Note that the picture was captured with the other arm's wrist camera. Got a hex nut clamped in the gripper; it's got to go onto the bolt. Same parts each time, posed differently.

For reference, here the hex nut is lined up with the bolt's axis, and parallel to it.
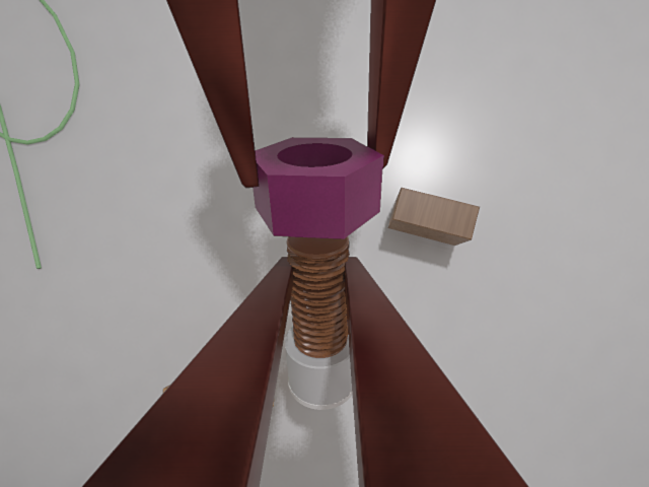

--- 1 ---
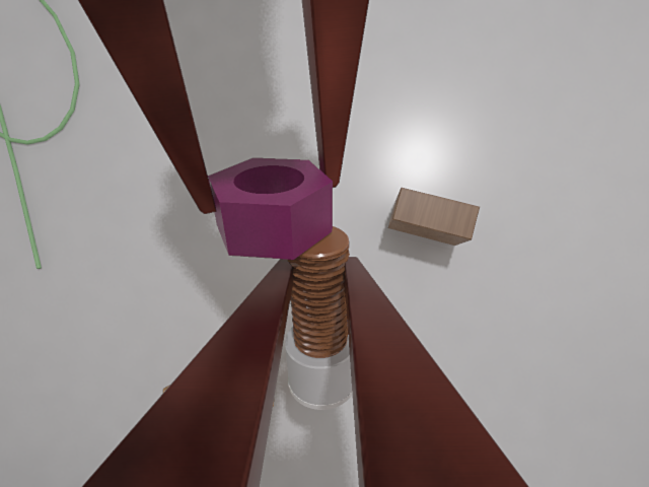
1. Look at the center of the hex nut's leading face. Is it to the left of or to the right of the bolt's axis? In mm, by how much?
Left, 16 mm
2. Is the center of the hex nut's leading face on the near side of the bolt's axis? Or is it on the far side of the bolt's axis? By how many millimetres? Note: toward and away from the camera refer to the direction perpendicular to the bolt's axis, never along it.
Far side, 7 mm
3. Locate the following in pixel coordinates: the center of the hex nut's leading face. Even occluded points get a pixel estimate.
(273, 228)

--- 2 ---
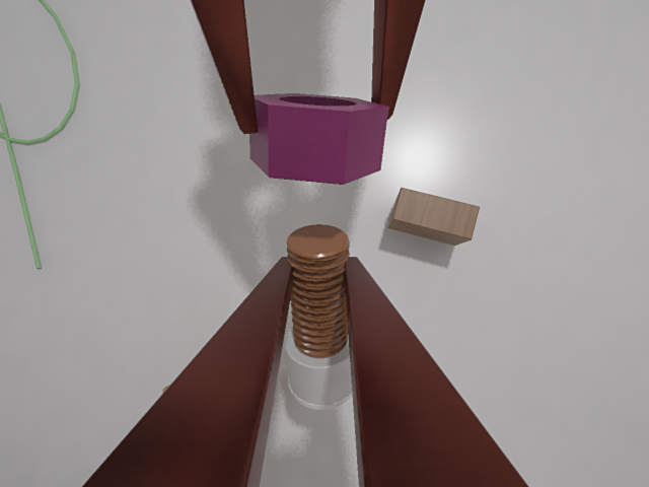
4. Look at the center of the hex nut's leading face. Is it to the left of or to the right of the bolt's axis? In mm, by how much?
0 mm
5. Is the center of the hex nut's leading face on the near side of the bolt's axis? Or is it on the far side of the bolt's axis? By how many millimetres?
Far side, 2 mm
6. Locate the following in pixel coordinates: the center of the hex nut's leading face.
(314, 165)
